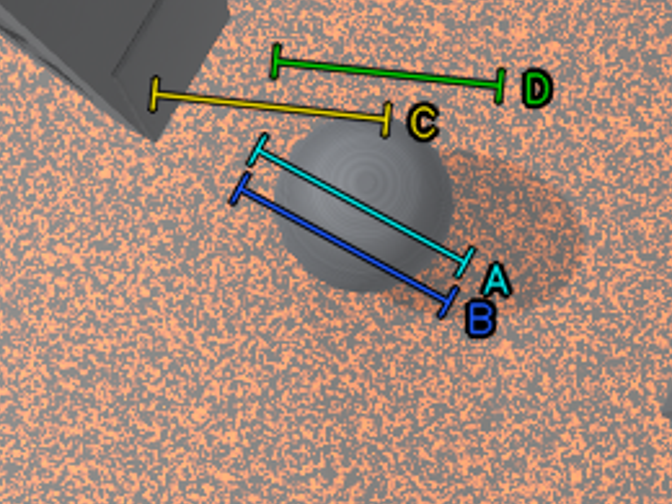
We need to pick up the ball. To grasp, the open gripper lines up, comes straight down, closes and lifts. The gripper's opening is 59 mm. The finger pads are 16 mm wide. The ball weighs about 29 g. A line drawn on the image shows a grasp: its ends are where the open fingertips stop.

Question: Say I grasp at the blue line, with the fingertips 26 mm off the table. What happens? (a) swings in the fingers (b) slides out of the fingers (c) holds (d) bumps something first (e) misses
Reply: c
